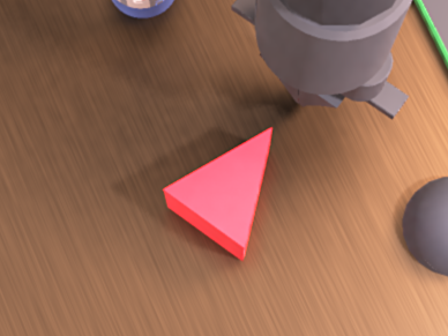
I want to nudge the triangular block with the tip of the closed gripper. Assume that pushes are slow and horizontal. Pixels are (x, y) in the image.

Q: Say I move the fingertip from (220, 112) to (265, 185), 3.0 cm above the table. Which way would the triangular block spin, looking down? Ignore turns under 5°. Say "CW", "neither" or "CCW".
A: CW
